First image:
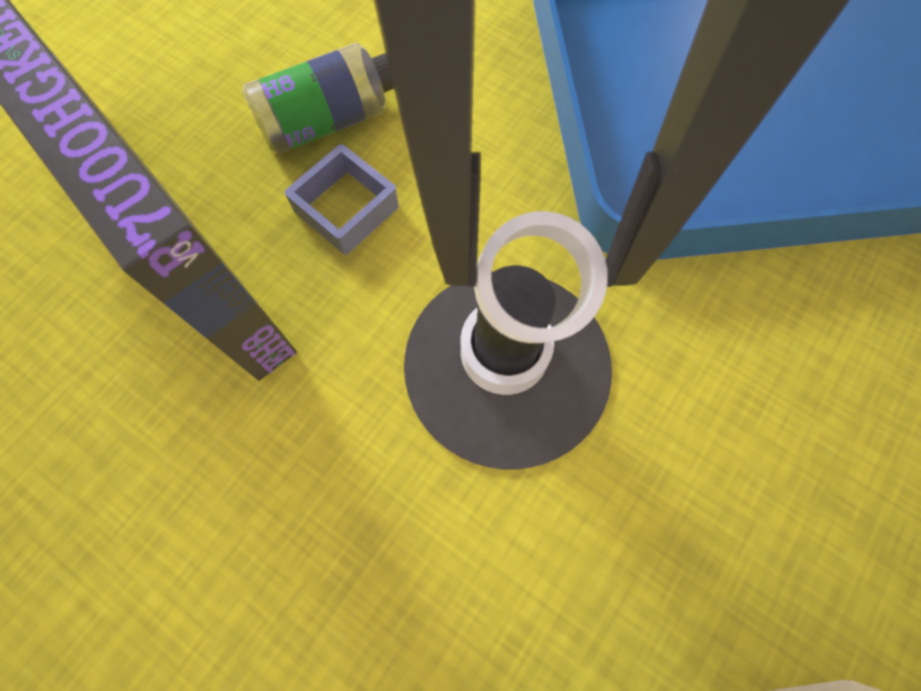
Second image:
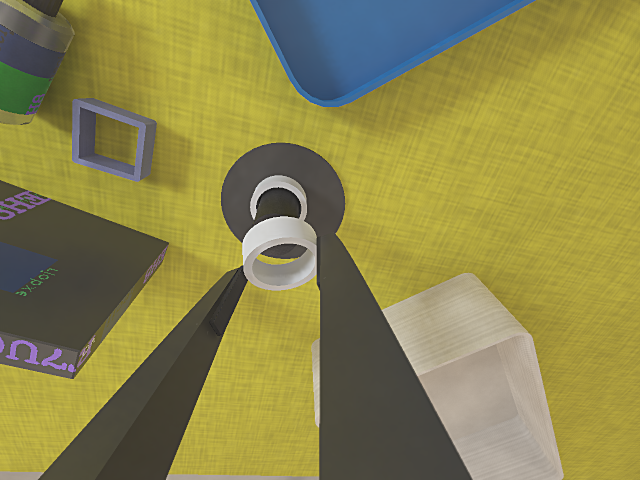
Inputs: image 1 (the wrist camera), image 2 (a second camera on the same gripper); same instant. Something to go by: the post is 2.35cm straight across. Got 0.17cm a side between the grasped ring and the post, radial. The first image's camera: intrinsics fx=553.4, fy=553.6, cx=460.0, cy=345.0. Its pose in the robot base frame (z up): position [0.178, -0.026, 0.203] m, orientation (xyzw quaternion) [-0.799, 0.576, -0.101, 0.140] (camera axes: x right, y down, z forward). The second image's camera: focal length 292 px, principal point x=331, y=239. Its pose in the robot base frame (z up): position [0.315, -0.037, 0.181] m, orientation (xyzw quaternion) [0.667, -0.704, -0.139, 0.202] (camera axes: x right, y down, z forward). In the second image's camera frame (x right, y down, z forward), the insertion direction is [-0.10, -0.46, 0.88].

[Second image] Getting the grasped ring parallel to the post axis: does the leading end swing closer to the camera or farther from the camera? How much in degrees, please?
farther, 15°

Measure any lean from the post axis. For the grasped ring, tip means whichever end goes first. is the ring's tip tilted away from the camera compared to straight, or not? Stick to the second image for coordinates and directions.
no

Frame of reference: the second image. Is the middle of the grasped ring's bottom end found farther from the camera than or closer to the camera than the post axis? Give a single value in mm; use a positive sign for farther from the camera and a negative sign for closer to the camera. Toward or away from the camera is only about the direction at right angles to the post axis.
-1.7

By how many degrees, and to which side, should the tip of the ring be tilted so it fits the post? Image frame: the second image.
12° to the right
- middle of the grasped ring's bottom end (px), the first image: x=533, y=283
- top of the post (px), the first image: x=516, y=299
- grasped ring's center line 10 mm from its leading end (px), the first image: x=540, y=278
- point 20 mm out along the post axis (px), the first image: x=524, y=268
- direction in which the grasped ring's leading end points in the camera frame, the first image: [-0.05, 0.02, 1.00]
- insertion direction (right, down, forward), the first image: [0.00, 0.34, 0.94]
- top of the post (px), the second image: x=274, y=235
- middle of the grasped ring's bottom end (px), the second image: x=280, y=244
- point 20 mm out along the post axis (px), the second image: x=271, y=256
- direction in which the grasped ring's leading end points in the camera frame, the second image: [-0.25, -0.68, 0.69]
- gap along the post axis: 11.8 mm
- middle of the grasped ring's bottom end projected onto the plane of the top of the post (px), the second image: x=281, y=233
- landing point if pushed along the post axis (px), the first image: x=529, y=300
